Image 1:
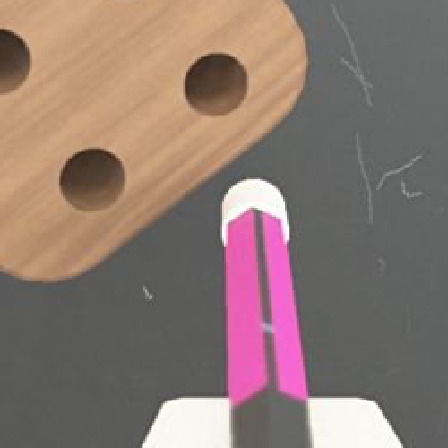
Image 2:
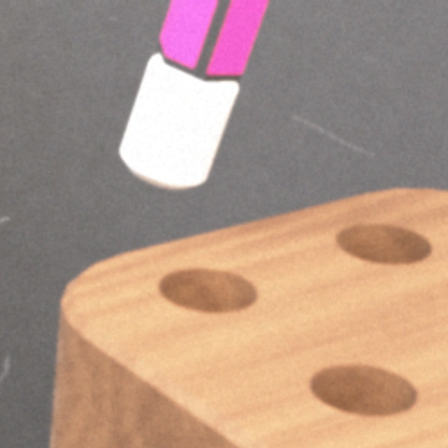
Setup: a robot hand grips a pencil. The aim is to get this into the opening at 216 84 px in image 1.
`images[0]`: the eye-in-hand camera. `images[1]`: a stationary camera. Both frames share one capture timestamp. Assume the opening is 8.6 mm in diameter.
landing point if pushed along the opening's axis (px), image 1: [246, 197]

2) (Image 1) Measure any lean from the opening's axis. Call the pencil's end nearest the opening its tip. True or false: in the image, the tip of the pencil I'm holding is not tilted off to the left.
True
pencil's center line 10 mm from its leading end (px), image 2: [195, 71]
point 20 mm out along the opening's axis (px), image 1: [254, 129]
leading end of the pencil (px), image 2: [160, 172]
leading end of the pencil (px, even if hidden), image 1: [253, 206]
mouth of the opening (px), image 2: [208, 290]

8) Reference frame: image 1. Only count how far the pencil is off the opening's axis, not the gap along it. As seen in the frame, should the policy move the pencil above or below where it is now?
Above

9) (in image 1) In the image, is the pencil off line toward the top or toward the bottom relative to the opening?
Toward the bottom
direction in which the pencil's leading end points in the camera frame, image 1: [0.00, -0.20, 0.98]
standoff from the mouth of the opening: 4 mm
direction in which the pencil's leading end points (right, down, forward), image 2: [-0.26, 0.80, 0.53]
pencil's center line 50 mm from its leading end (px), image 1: [267, 386]
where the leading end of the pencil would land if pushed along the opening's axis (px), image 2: [156, 211]

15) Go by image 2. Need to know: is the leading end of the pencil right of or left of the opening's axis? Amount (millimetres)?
left, 5 mm

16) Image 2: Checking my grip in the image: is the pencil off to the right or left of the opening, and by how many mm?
Left, 5 mm
